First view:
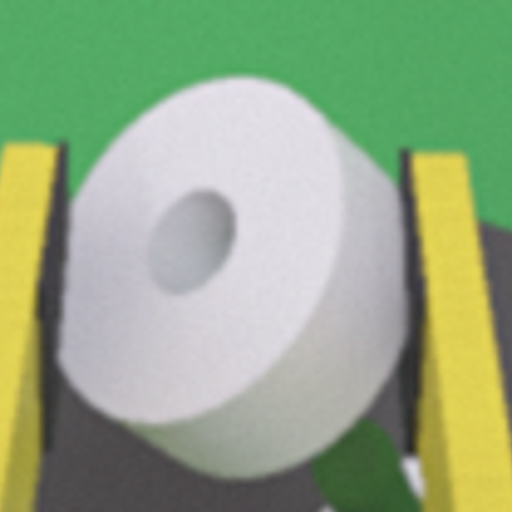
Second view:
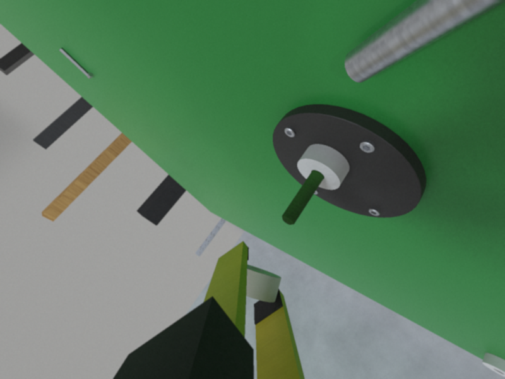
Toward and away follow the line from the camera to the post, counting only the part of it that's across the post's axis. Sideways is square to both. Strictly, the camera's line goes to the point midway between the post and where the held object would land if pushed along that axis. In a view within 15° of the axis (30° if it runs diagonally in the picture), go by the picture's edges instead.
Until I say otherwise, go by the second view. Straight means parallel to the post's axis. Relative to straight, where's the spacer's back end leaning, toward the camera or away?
It's leaning away from the camera.
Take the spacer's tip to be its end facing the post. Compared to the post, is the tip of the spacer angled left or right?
Left.
